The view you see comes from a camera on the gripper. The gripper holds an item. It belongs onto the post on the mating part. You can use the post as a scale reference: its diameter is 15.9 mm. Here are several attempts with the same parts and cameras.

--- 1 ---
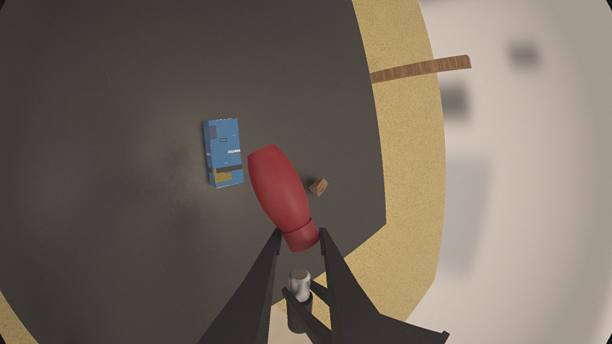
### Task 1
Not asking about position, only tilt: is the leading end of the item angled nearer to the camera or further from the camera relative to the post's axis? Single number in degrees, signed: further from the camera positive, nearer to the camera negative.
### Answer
-13.6

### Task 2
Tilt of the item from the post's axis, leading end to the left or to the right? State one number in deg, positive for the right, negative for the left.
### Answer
25.2

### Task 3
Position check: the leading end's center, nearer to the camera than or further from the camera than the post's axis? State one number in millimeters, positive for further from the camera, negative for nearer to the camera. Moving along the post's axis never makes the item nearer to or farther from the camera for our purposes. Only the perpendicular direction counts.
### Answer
0.7

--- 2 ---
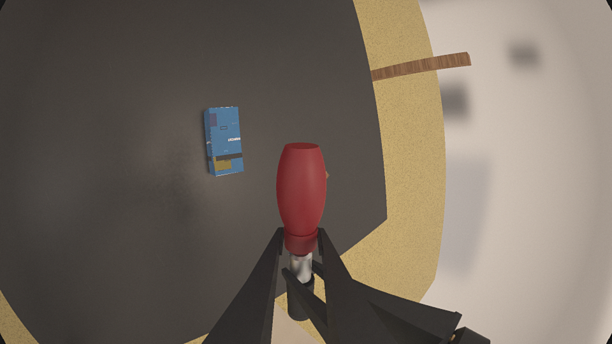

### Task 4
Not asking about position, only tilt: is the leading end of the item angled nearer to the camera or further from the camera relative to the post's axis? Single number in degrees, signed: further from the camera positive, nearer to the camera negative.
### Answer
0.0

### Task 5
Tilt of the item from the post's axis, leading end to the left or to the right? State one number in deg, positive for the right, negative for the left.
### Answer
0.0

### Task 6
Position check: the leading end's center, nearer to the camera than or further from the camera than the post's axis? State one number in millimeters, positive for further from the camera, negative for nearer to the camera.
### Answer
0.0

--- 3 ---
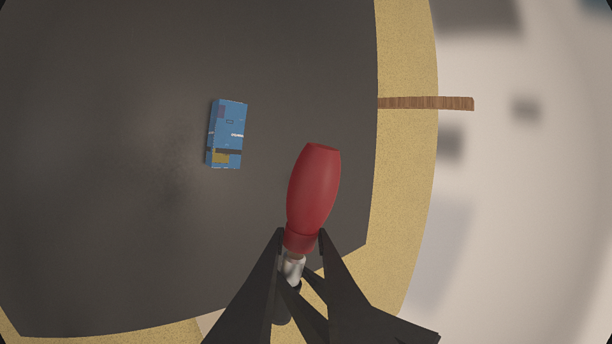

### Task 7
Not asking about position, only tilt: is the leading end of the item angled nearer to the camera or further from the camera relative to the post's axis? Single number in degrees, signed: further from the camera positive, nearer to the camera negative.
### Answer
0.1

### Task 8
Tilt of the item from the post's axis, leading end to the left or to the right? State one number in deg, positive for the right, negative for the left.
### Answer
-0.1

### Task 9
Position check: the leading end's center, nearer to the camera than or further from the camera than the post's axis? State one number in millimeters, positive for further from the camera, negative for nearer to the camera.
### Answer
-0.1

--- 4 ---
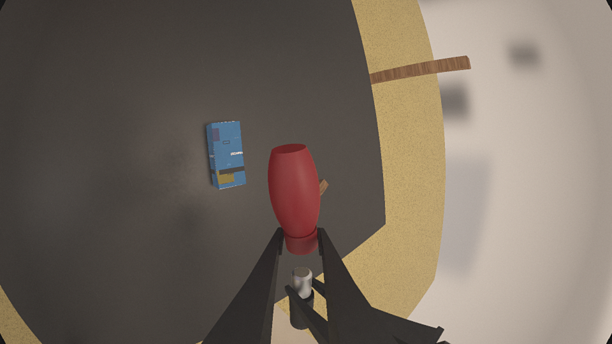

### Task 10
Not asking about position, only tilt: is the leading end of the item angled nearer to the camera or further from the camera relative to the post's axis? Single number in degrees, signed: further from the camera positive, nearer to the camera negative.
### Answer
3.4

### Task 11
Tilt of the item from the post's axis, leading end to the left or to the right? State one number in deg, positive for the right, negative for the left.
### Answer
6.9

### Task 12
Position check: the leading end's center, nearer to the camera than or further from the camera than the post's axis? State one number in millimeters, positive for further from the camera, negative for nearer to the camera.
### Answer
-4.8

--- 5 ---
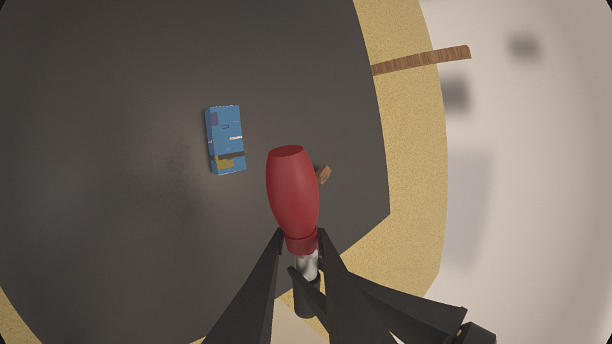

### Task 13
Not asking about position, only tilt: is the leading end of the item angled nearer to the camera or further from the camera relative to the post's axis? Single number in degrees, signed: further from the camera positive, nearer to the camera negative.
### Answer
5.0

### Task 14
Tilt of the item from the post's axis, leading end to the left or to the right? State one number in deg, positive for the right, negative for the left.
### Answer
7.0

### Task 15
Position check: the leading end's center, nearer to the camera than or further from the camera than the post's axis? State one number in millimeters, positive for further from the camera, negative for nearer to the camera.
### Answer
0.2

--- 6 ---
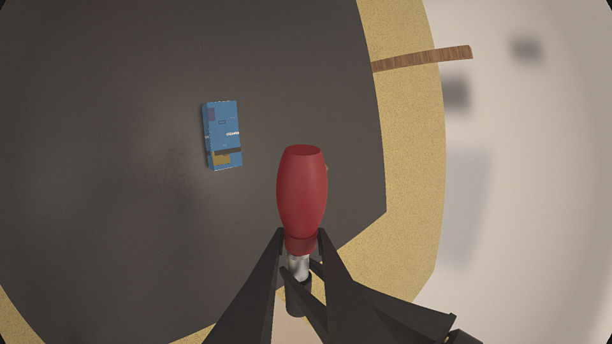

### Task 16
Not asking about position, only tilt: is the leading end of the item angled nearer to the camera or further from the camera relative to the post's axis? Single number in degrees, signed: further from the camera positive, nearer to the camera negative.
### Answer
3.5

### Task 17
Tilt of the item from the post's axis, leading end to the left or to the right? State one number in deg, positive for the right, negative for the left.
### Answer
-0.5

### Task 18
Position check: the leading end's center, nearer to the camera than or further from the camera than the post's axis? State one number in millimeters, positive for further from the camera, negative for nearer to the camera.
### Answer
0.0

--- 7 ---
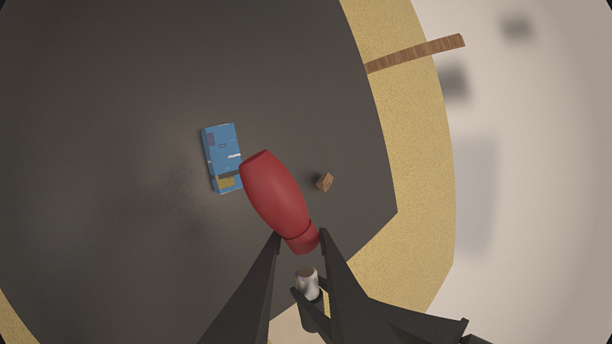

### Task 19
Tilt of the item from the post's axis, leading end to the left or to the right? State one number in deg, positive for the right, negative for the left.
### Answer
21.2

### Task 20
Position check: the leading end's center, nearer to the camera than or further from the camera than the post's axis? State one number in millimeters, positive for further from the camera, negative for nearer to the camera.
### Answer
5.3

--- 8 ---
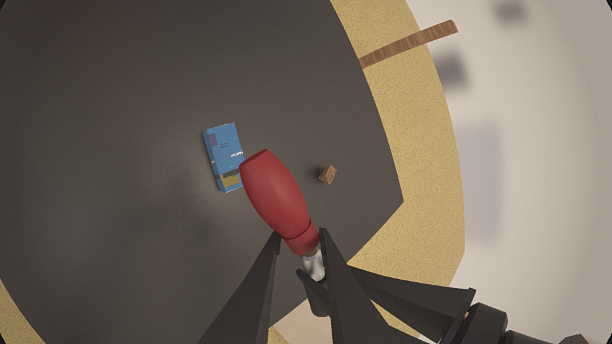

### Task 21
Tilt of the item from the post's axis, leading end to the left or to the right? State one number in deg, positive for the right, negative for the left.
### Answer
16.4

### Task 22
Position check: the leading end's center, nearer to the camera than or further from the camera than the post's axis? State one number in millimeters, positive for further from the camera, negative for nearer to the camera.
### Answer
-5.8
